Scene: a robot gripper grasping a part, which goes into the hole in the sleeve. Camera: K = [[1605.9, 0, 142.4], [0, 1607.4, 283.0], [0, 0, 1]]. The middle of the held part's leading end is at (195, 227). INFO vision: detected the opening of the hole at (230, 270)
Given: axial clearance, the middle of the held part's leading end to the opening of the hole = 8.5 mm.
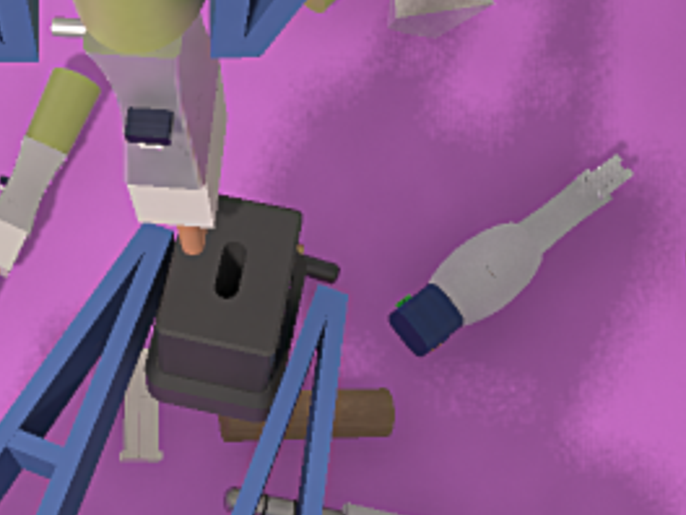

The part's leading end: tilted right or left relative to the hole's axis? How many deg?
5 degrees right
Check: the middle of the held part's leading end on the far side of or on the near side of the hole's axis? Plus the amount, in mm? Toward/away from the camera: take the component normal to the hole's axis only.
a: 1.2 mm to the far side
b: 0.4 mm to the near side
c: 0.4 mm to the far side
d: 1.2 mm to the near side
a
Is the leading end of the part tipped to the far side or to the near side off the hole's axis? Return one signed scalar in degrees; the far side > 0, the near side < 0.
-1
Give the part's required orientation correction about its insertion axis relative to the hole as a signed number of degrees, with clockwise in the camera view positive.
6°
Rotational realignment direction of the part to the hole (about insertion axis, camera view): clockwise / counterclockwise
clockwise
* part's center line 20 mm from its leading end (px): (177, 140)
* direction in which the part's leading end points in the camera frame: [0.11, 0.32, 0.94]
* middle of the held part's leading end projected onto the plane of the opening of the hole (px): (195, 256)
